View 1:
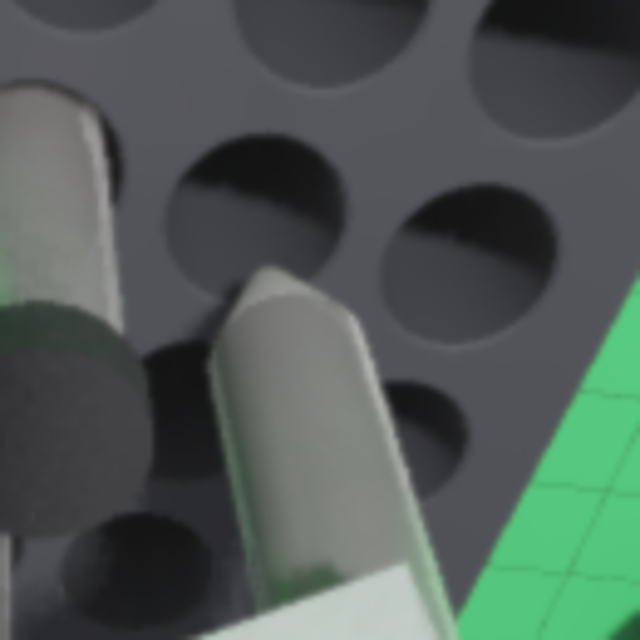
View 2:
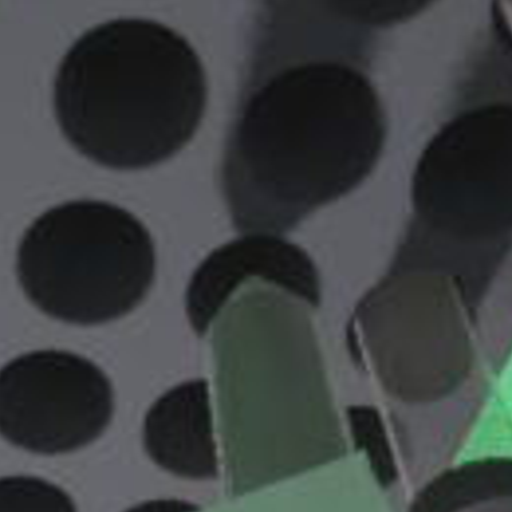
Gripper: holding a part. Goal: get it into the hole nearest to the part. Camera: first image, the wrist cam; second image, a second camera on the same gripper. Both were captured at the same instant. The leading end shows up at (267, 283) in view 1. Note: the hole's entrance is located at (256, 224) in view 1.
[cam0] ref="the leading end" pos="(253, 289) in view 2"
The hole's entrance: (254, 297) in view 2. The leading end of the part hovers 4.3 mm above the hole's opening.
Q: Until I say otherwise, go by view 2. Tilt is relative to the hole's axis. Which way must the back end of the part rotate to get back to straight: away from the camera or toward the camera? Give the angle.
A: Away from the camera, 3°
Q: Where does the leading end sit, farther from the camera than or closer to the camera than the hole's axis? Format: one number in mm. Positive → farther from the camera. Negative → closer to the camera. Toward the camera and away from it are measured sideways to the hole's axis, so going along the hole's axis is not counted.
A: -4
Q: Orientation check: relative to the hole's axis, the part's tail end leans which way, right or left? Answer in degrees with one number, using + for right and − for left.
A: -1
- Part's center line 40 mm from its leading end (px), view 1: (338, 560)
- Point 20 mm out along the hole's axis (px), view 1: (282, 334)
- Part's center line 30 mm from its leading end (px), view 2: (280, 428)
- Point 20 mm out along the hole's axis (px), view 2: (274, 389)
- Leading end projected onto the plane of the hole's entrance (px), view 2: (249, 270)
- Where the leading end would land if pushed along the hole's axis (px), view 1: (262, 261)
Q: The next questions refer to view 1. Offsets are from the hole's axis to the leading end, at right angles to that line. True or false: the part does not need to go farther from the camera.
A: True
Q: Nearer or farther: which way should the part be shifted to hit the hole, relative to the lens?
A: Nearer
